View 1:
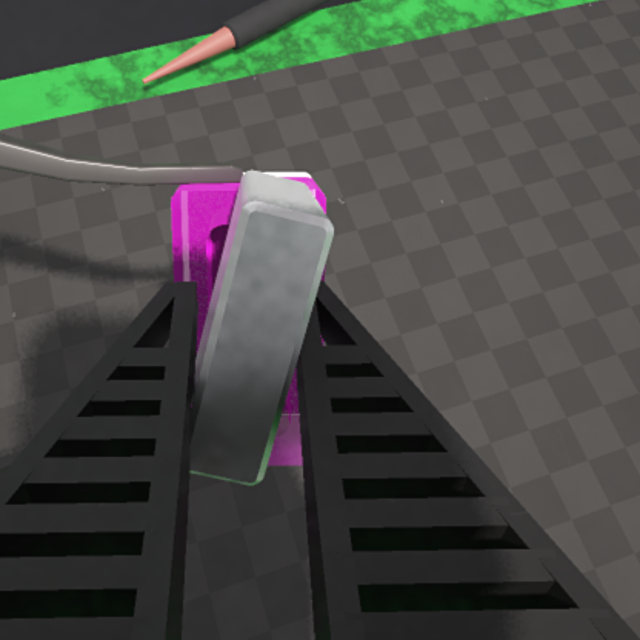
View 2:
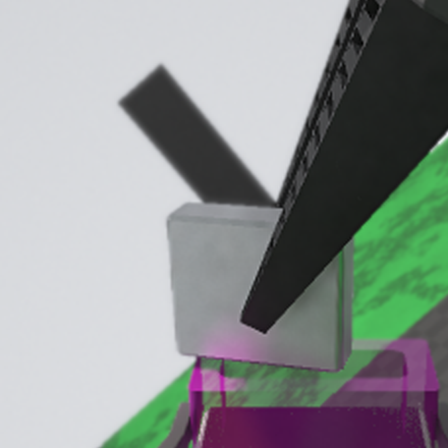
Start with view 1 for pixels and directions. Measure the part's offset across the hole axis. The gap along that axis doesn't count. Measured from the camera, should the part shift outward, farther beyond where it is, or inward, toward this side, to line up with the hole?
Outward
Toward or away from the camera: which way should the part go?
Away from the camera
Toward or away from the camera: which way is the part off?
Toward the camera
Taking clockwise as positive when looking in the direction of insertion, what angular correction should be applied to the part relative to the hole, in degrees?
-15°
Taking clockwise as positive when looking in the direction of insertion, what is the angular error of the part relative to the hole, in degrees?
15°
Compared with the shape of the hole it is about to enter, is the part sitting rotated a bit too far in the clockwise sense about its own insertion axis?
Yes
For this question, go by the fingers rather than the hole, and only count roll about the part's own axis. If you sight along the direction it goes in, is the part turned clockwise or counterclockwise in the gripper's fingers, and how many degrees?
Clockwise, 15 degrees
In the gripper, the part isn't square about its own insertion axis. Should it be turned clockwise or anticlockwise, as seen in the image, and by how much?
anticlockwise, 15°
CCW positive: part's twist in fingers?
-15°
